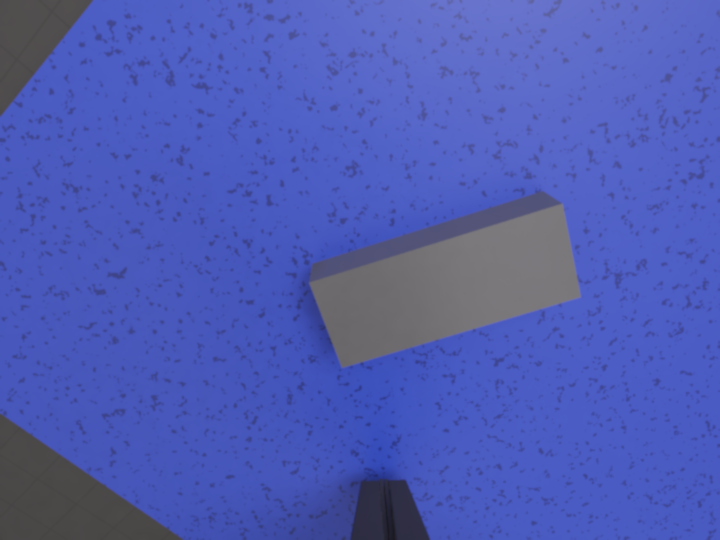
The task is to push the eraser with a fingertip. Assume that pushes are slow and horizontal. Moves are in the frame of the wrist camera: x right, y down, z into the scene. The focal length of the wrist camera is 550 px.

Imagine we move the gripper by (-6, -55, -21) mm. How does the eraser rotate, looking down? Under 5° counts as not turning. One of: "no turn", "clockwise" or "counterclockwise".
clockwise

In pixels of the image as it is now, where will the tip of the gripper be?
(361, 309)

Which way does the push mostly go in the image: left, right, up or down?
up
